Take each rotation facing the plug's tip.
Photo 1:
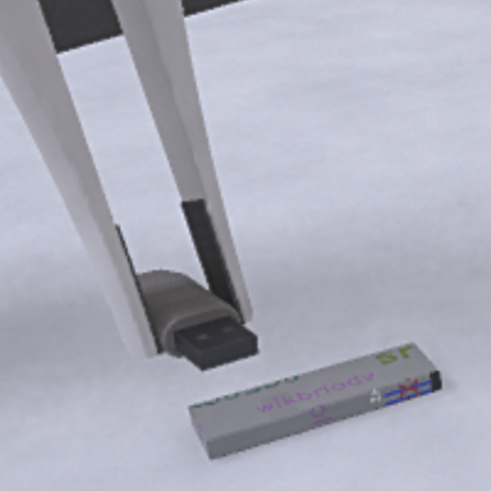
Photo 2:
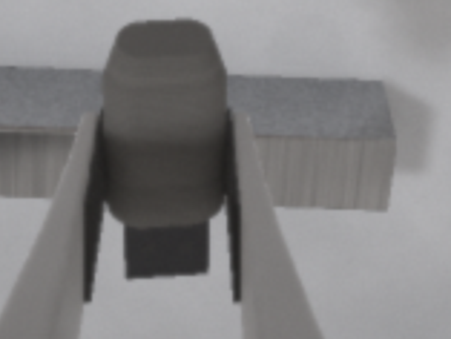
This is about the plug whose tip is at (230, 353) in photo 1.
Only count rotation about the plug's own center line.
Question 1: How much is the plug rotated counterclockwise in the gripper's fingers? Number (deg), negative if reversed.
-4
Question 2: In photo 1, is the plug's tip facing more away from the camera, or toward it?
Toward
